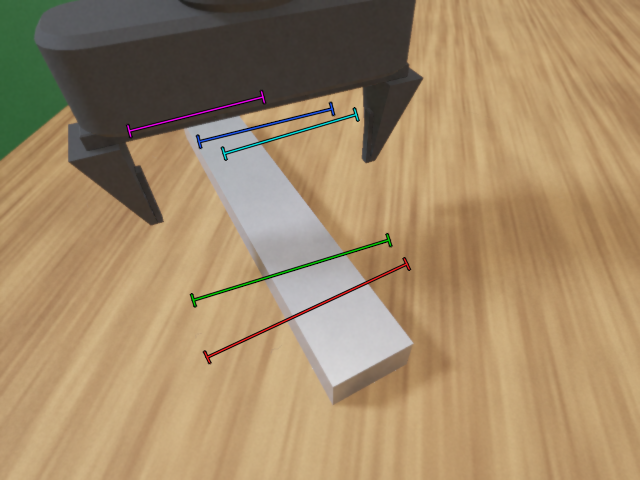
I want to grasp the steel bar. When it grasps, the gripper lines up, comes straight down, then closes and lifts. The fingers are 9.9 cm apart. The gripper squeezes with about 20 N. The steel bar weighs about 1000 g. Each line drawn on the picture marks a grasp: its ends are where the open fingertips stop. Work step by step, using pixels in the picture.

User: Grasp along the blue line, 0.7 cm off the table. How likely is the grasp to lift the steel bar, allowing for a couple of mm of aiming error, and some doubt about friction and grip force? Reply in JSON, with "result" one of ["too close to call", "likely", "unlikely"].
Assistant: Open fingertips: (199, 141) and (332, 108)
Way in: a finger hits the steel bar at (192, 129).
Answer: {"result": "unlikely"}
